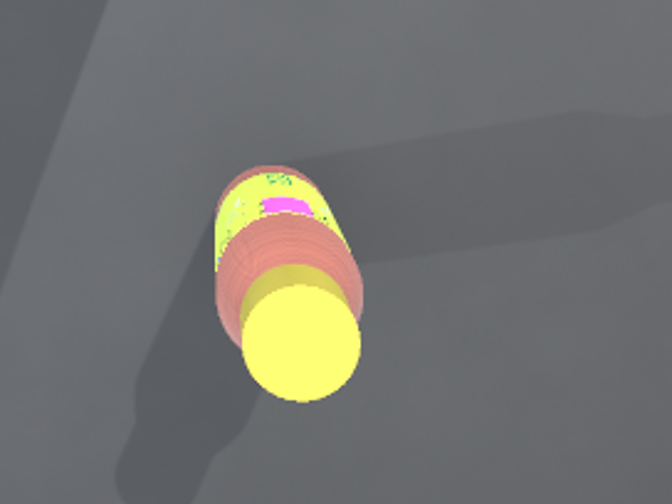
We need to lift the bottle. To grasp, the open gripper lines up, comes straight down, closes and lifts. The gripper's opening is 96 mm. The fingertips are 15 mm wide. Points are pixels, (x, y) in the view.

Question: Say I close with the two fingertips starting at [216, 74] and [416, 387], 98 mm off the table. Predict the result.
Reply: A finger catches its edge, and pushes it aside.
